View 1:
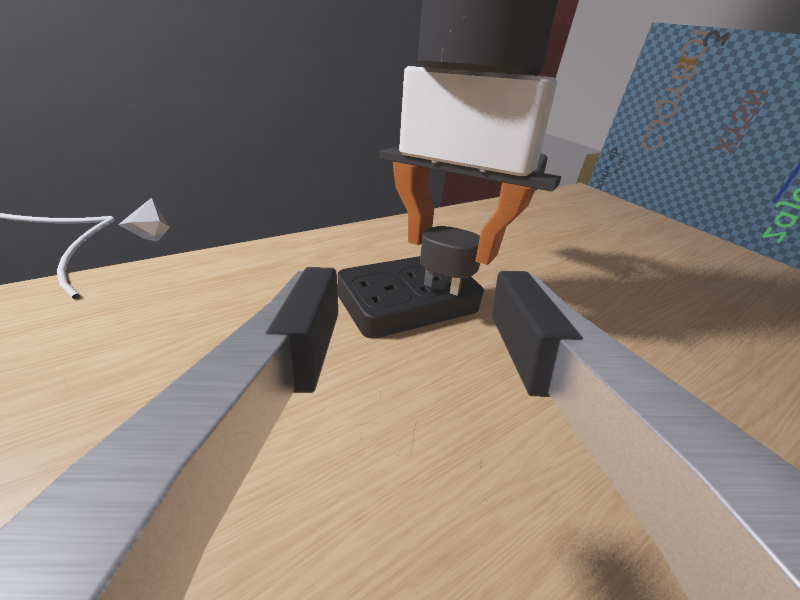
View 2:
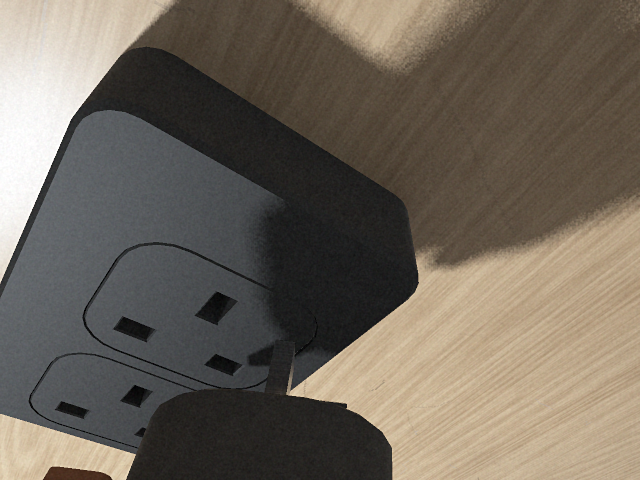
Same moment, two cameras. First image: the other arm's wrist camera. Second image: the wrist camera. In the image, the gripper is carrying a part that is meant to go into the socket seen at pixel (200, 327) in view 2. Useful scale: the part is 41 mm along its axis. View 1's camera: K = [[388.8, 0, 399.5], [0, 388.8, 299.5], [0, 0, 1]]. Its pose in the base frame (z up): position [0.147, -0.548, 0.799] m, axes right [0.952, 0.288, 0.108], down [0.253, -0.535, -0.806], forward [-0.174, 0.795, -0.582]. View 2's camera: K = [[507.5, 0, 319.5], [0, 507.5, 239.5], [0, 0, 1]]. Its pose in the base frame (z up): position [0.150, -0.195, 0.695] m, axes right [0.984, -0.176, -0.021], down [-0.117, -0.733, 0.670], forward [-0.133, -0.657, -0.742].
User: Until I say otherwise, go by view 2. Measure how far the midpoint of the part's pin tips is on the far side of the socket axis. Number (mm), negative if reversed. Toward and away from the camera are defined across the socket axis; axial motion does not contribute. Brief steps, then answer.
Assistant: View 2: leading end at [284, 373], socket at [200, 327]
View 1: leading end at [446, 284], socket at [427, 280]
Let g be the gap along the axis, d the offset away from view 2's camera, and s the offset to the right in view 2
s ≈ 19.3 mm
In view 2 it looks 6.1 mm out along the axis: 0.8 g + 0.59 d - 0.06 s = 6.1
In view 1 it looks -1.3 mm out along the axis: 0.85 g - 0.46 d - 0.26 s = -1.3
Solving: g = 6.4 mm, d = 3.7 mm
=> 3.7

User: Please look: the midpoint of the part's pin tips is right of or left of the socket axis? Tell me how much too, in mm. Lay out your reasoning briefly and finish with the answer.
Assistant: Leading end at [284, 373], socket at [200, 327]
Gap along the axis ≈ 6.4 mm
Pushed straight in, it lands at [286, 349]
Its miss has a component of 88.7 px right
Scale that way ≈ 4.59 px/mm
Offset = 88.7 / 4.59 = 19.3 mm
=> right, 19.3 mm

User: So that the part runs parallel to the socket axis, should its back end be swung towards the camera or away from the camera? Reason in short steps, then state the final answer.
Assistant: If it were straight, the part would be seen about 57° from end-on
It's seen about 54° from end-on
Its back end leans 57 - 54 = 3° towards the camera, so its leading end points away from the camera
=> away

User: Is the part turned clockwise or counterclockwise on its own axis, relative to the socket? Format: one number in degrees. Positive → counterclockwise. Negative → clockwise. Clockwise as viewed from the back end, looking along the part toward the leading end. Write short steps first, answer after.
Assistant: Across its leading end, its midline runs from [219, 366] to [350, 381]
Matched to the socket, that would run from [228, 344] to [337, 401]
So it's rolled about 32° counterclockwise
=> 32

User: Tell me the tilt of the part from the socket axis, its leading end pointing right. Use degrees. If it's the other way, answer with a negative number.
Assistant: 5

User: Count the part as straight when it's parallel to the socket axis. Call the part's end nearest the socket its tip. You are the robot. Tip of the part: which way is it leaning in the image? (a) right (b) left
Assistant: a
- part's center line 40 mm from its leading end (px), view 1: [453, 237]
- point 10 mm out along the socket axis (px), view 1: [429, 269]
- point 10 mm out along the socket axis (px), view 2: [190, 366]
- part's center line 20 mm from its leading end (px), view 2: [268, 463]
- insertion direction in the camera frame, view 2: [0.02, -0.67, 0.74]
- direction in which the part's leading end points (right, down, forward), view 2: [0.10, -0.62, 0.78]
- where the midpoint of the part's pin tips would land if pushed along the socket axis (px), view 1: [444, 291]

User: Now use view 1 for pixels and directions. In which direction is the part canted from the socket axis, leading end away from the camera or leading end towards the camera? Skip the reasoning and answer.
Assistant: towards

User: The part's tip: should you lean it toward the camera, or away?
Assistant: away
